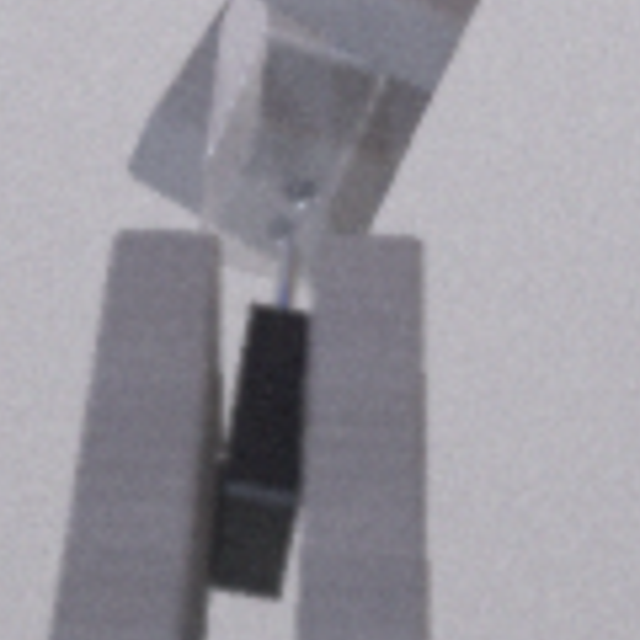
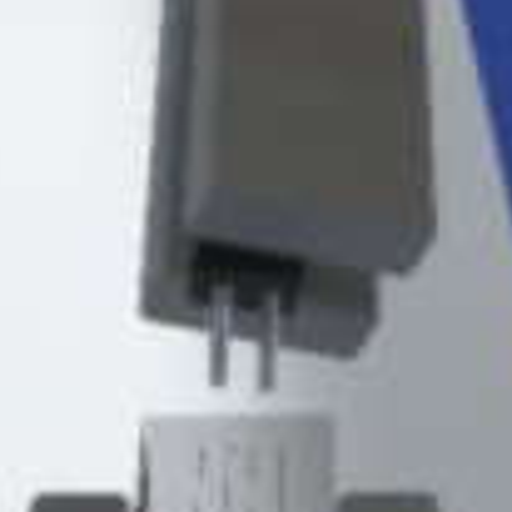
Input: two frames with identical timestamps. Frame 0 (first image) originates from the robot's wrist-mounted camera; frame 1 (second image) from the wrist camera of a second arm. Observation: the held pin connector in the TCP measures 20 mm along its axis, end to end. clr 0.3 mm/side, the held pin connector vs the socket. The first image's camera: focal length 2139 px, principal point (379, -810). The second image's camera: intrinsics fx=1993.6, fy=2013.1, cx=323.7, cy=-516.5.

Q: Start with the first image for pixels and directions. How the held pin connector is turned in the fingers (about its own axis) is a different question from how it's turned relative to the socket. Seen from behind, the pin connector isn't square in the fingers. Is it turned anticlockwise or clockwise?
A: clockwise
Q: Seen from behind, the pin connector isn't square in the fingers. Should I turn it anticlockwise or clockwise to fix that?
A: anticlockwise
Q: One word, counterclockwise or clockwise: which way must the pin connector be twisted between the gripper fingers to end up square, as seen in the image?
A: counterclockwise
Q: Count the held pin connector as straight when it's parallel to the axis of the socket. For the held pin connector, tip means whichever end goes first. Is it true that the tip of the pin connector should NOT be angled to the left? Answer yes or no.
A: no
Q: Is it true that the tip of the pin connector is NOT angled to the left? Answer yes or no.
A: yes
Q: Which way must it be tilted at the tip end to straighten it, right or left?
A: left
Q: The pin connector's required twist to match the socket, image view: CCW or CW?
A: CW
